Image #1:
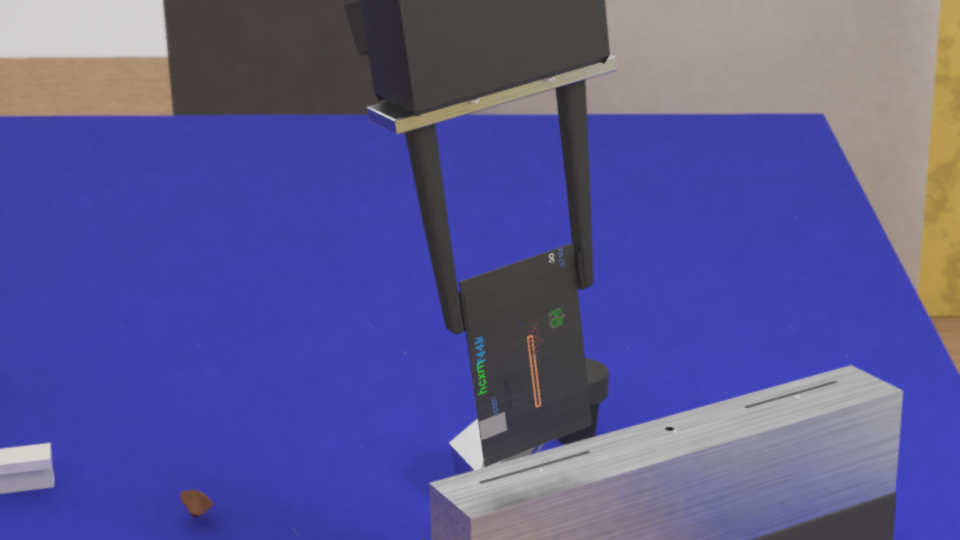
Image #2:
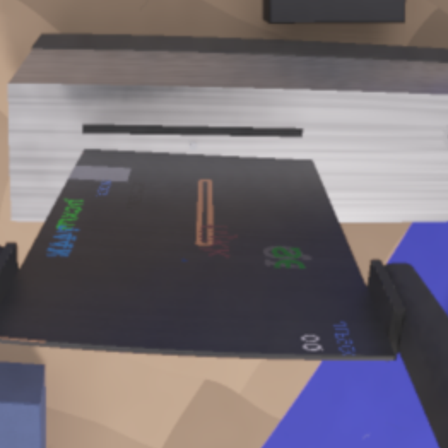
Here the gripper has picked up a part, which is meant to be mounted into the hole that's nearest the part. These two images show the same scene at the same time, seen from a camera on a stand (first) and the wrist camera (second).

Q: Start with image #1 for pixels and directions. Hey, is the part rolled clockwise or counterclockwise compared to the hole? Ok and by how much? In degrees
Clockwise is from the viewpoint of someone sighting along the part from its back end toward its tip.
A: 0°
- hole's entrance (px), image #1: (535, 466)
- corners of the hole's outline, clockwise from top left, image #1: (478, 481), (588, 450), (591, 452), (481, 484)
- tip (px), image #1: (539, 445)
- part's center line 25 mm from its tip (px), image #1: (532, 394)
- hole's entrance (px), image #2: (194, 130)
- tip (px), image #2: (198, 155)
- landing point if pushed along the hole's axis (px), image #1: (539, 469)
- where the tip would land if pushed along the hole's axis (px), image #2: (193, 142)
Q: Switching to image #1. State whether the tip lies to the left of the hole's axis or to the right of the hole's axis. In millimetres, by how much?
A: 1.5 mm right
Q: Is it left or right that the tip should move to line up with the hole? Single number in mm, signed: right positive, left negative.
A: -1.5
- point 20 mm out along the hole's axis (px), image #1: (535, 424)
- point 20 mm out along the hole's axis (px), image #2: (203, 154)
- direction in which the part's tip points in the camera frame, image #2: [0.00, -0.28, 0.96]
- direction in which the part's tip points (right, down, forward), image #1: [0.12, 0.91, 0.40]
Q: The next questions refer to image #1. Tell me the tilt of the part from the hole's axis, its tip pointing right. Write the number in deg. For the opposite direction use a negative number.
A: 6
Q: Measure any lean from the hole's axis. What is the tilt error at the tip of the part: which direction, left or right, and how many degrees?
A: Right, 6°
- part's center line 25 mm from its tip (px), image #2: (196, 192)
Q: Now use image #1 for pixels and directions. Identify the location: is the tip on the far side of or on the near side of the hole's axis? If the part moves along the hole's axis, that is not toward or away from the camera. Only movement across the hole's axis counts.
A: near side
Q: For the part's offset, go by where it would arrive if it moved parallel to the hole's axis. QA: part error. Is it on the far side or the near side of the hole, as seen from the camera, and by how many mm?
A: Near side, 2.5 mm
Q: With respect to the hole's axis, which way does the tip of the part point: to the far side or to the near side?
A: far side
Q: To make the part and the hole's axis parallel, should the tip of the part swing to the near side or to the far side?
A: near side
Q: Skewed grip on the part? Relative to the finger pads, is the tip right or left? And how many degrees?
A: 0°
